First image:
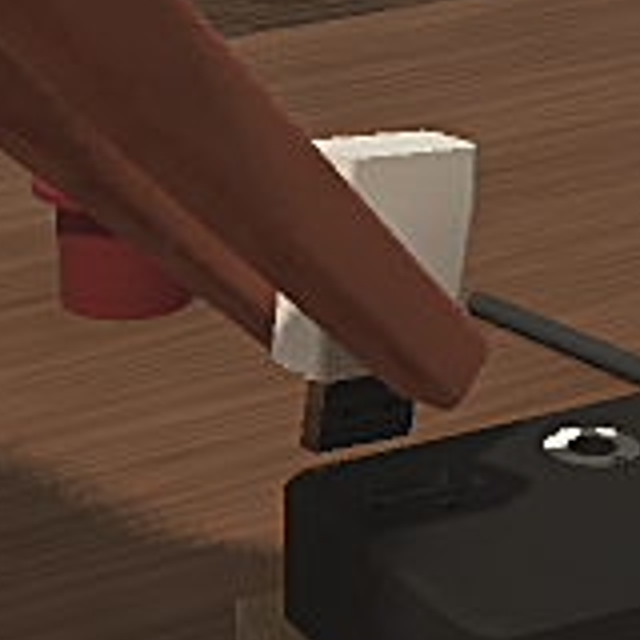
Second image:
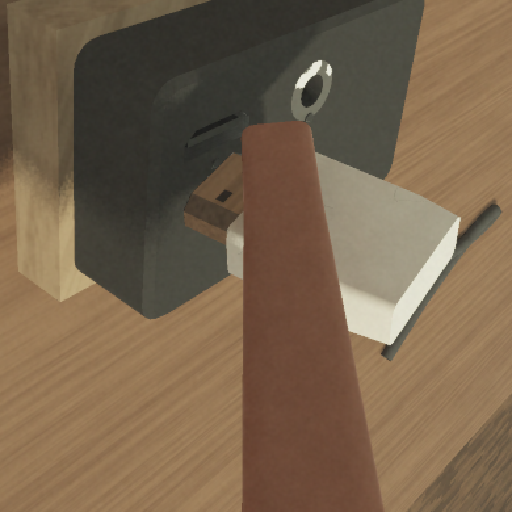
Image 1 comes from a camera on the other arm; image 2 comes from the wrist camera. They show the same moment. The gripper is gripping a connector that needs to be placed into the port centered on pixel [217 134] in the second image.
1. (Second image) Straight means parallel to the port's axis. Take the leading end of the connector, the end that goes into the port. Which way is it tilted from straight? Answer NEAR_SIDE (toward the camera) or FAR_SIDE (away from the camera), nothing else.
NEAR_SIDE
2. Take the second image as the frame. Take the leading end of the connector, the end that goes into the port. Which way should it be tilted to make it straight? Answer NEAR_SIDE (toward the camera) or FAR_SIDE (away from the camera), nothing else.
FAR_SIDE
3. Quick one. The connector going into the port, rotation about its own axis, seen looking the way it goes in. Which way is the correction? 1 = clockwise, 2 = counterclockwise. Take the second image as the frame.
1
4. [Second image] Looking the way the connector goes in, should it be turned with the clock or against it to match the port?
With it
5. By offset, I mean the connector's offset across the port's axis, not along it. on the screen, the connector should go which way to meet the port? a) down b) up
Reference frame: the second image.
b
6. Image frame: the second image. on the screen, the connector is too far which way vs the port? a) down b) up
a
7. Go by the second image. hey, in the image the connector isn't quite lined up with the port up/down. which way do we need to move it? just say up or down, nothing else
up
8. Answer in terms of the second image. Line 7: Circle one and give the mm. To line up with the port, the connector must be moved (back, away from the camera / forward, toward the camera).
Back, away from the camera, 7.3 mm
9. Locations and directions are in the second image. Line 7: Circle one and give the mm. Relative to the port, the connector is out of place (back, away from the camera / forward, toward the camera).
Forward, toward the camera, 7.3 mm
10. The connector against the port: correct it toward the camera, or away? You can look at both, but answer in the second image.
away
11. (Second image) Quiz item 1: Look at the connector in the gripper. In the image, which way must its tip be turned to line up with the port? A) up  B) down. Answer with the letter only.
A
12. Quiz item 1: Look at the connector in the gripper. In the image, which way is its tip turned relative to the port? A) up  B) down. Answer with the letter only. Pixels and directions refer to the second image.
B
